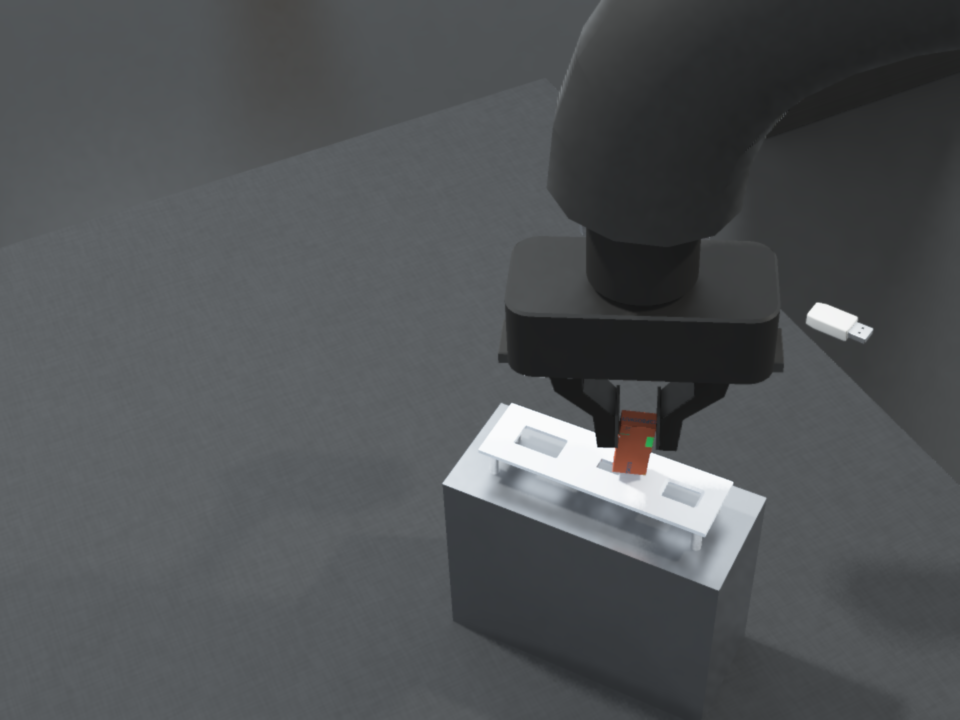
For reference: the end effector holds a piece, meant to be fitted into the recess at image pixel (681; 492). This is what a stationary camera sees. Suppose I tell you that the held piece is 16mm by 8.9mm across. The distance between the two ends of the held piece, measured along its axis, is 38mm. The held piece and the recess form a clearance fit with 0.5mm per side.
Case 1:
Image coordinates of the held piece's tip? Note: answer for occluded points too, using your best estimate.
(629, 466)
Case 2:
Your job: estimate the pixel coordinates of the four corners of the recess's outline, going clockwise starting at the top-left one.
(668, 479), (702, 491), (694, 506), (660, 493)
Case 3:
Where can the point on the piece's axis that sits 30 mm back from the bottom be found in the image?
(637, 429)
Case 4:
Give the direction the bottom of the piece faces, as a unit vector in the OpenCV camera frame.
[-0.03, 0.62, 0.78]
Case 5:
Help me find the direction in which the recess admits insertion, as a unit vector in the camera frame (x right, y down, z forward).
[0.04, 0.72, 0.69]
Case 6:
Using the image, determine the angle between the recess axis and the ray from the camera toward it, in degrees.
41 degrees
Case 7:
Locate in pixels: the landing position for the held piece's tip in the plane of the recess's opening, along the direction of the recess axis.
(629, 472)
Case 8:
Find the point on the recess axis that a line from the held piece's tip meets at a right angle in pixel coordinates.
(682, 486)
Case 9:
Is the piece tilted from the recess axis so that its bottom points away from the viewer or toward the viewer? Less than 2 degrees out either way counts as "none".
away
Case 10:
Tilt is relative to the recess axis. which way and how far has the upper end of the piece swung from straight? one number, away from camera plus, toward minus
-7°
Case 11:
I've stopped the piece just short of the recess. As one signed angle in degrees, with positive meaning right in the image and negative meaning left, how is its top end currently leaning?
5°
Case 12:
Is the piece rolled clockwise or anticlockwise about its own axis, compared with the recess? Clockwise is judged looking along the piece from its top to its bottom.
anticlockwise
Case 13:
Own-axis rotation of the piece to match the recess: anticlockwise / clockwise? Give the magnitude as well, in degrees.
clockwise, 22 degrees
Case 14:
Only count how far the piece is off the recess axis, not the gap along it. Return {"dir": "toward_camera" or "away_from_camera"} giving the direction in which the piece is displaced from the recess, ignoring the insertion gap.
{"dir": "away_from_camera"}
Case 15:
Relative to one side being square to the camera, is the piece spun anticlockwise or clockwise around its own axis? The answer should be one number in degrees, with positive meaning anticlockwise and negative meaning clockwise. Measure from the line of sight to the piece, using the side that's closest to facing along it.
7
